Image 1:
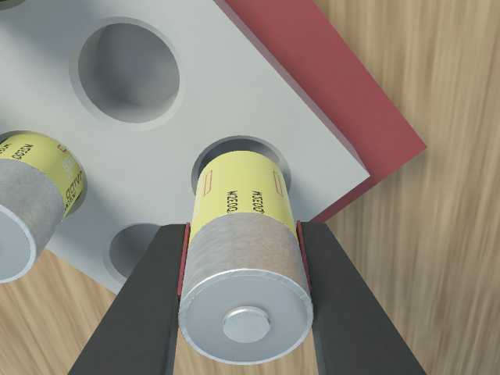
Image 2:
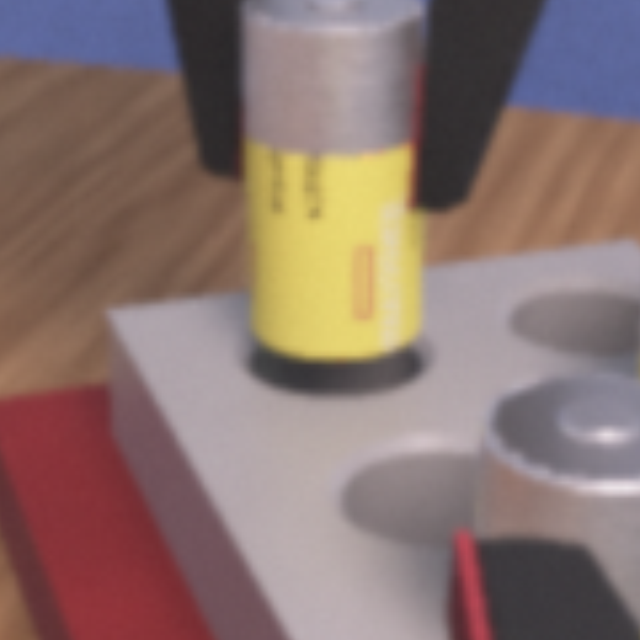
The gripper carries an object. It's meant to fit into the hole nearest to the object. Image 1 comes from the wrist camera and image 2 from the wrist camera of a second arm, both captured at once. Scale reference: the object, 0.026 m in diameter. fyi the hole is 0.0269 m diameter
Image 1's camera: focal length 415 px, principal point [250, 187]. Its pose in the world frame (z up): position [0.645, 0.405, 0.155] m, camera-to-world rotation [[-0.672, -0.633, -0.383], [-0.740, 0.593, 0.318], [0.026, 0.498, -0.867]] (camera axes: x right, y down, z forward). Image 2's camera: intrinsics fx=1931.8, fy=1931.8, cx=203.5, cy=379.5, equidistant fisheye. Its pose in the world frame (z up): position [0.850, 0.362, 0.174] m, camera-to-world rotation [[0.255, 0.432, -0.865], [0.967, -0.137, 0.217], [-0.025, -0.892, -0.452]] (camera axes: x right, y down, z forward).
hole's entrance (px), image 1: [241, 181]
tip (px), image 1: [241, 190]
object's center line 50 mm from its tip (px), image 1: [246, 322]
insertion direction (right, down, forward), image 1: [-0.03, -0.50, 0.87]
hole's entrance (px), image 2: [335, 351]
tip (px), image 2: [335, 323]
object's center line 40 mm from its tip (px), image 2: [333, 70]
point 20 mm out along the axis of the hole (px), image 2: [335, 230]
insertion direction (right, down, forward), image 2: [0.03, 0.89, 0.45]
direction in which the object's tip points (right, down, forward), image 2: [0.03, 0.89, 0.45]
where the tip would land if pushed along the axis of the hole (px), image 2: [335, 351]
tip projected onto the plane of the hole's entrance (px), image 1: [241, 182]
